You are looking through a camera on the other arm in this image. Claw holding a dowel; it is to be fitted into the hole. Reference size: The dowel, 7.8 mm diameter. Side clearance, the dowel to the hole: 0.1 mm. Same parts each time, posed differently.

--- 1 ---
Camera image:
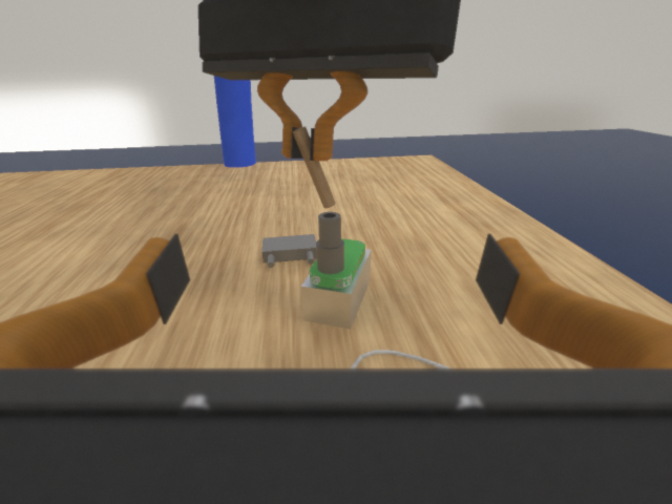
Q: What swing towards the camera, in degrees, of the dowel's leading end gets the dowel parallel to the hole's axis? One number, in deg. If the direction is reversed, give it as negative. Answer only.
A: 2
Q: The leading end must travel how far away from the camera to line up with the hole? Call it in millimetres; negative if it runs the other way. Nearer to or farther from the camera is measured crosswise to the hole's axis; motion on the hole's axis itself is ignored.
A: -1
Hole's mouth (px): (329, 215)
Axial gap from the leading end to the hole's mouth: 6 mm

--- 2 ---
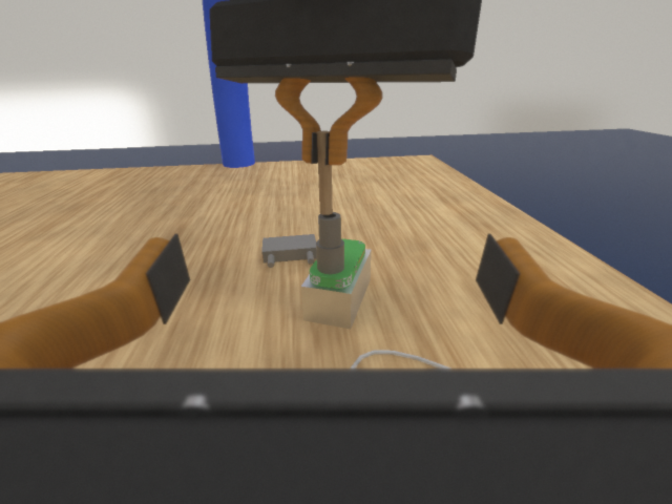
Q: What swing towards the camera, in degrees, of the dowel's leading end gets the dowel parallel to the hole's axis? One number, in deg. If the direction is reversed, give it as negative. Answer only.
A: 0
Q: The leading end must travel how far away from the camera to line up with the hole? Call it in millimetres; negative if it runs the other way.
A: -1
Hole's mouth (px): (329, 215)
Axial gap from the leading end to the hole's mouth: 2 mm

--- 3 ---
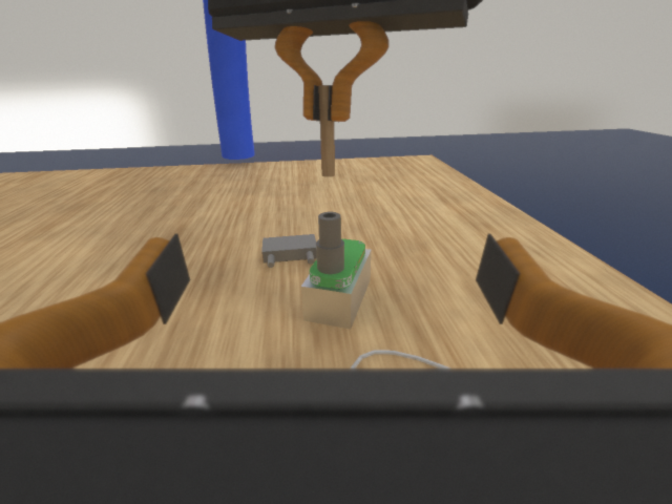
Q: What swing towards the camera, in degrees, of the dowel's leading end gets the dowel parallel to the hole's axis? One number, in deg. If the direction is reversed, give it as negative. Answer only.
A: 0
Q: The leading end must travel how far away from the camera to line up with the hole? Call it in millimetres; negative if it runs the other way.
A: 0
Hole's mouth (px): (329, 215)
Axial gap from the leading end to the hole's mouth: 25 mm

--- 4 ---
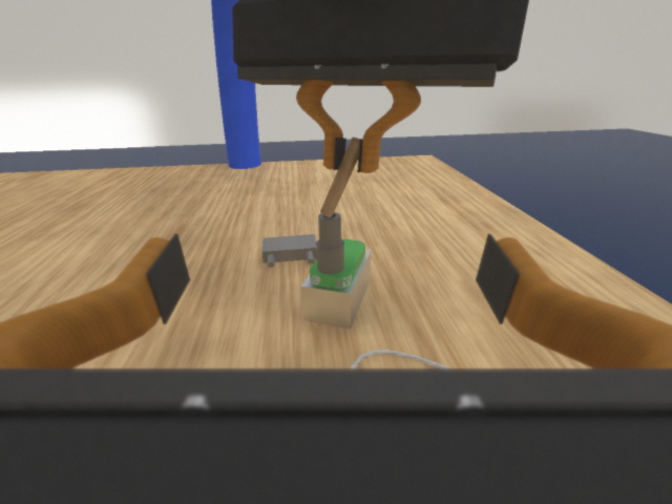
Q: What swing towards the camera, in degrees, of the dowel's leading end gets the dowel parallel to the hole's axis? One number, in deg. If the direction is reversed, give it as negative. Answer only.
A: 11
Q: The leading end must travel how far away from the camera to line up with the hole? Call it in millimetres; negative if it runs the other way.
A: 4
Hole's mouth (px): (329, 215)
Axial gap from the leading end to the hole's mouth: 3 mm

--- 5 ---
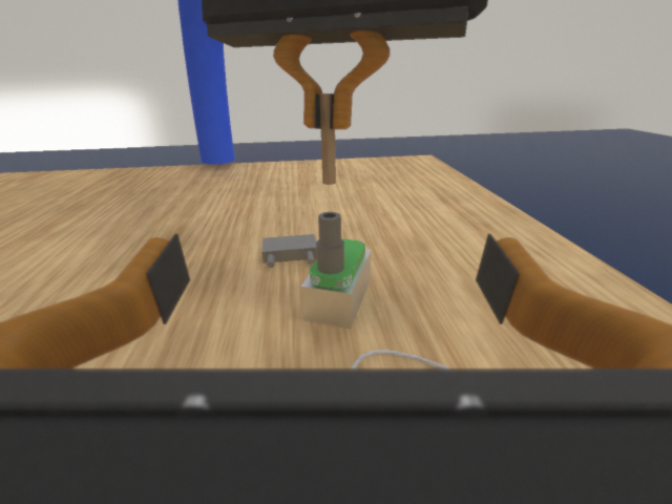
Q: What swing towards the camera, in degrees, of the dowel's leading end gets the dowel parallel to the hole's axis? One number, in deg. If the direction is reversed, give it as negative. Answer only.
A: 0
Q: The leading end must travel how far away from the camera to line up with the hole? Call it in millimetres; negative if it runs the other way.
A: 2
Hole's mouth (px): (329, 215)
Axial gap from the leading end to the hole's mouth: 21 mm

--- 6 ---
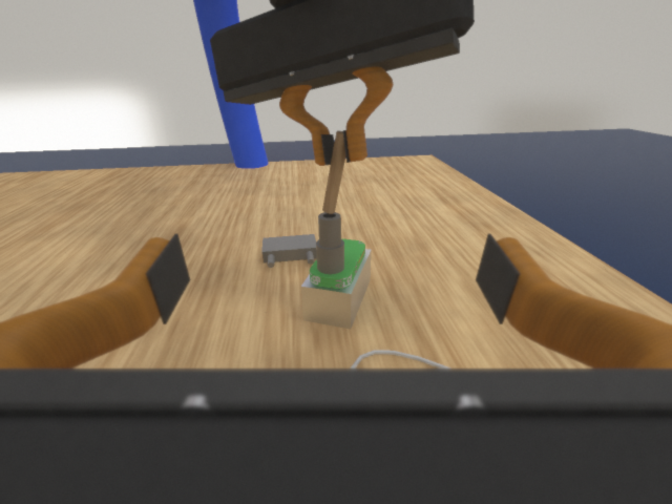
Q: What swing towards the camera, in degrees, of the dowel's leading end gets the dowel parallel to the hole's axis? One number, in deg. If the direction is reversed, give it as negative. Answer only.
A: 4
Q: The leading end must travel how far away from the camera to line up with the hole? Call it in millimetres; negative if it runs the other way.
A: -2
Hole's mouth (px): (329, 215)
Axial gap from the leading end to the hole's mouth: 2 mm

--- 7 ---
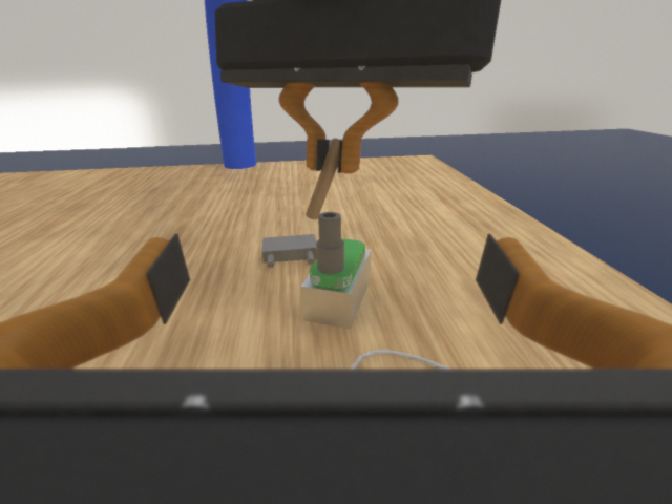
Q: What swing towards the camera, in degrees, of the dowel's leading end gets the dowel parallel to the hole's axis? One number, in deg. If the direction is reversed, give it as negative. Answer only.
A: 5
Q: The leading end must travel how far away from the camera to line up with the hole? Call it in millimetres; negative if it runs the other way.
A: 4
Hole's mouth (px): (329, 215)
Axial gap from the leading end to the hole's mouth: 2 mm

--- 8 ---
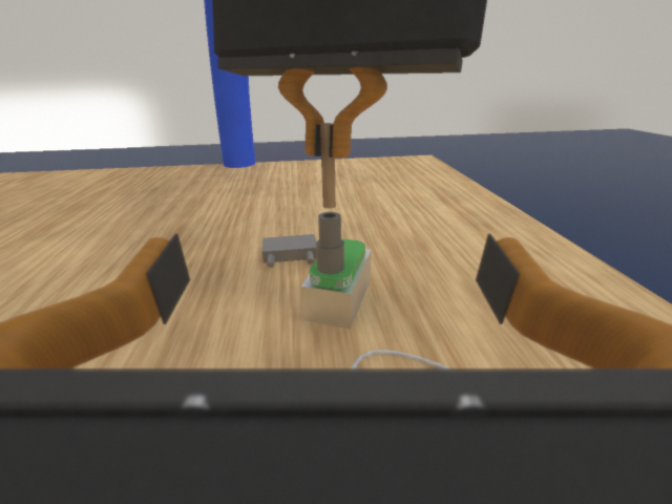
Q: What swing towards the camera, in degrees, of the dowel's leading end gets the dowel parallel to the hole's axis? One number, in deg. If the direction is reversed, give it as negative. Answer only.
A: 0
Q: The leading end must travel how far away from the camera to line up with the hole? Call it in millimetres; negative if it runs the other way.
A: 0
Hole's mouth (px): (329, 215)
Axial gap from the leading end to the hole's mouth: 6 mm
